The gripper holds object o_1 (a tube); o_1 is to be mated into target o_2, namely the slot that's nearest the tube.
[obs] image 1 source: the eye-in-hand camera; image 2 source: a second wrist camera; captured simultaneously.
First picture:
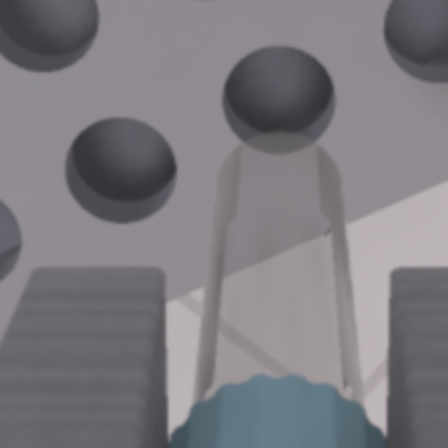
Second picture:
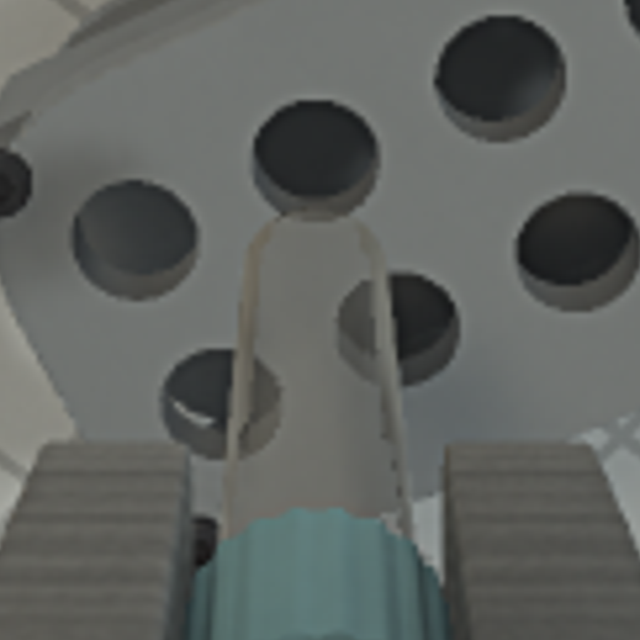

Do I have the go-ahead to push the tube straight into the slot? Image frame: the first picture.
Yes. It's lined up and straight, so push it straight in.
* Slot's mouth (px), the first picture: (279, 100)
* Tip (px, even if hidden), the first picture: (279, 188)
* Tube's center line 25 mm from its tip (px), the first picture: (278, 291)
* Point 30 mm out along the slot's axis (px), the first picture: (279, 189)
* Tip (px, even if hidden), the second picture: (315, 270)
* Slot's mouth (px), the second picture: (315, 161)
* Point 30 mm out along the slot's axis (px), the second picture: (315, 271)
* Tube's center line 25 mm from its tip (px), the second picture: (315, 395)
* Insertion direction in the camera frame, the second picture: [0.00, -0.34, 0.94]
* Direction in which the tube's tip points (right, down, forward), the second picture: [0.00, -0.34, 0.94]
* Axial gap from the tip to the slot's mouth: 29.8 mm
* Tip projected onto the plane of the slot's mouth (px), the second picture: (315, 161)
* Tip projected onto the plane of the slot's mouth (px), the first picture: (279, 100)

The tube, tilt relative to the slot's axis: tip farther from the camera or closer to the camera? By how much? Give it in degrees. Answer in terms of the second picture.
0°
